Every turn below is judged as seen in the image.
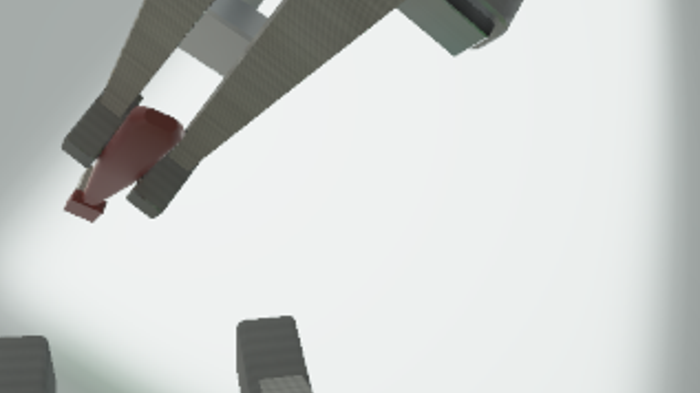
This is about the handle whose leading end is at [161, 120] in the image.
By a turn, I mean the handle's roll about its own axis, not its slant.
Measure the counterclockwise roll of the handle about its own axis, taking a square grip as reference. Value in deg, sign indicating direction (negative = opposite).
15
